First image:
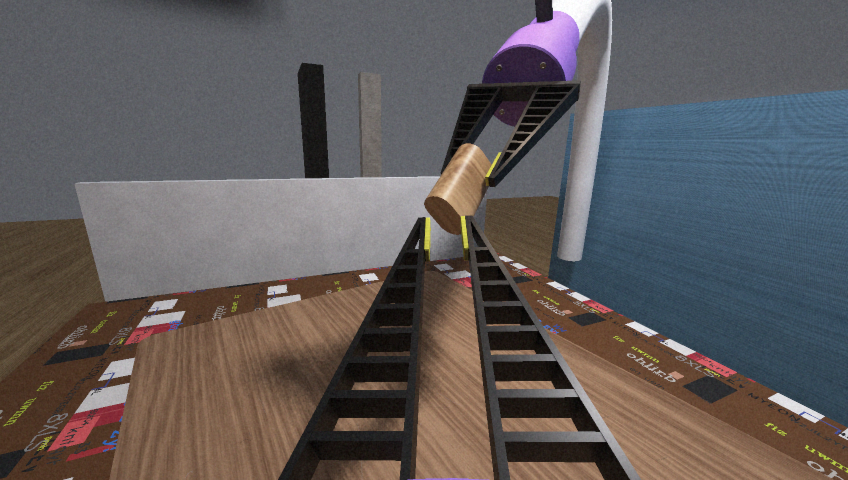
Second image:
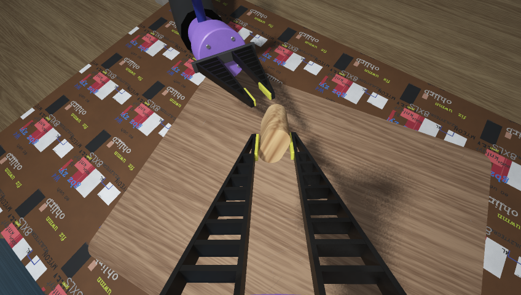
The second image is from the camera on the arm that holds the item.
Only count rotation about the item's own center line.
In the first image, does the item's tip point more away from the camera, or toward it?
Toward

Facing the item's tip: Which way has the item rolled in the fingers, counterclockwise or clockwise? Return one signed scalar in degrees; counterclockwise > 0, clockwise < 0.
28

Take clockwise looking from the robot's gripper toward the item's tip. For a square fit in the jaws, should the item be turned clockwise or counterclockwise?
Counterclockwise
